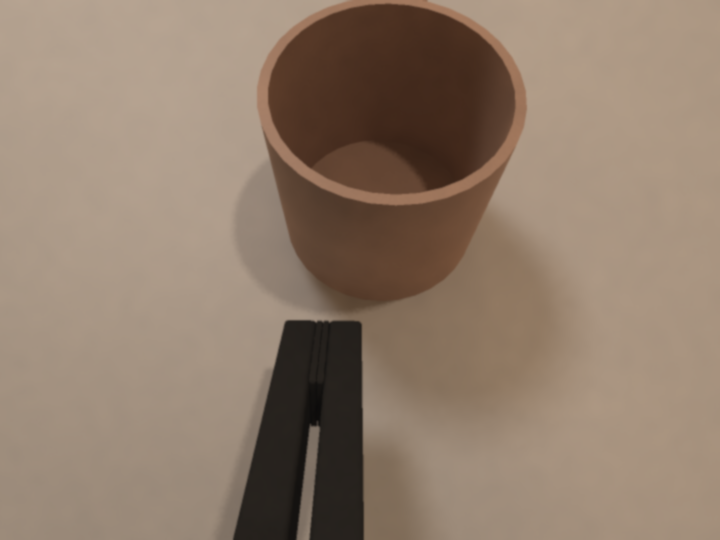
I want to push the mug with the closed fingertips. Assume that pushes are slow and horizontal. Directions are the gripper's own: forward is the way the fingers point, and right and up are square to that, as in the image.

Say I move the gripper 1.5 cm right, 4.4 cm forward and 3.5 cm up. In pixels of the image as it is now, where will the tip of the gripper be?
(370, 195)

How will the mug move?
It slides along with almost no turn.
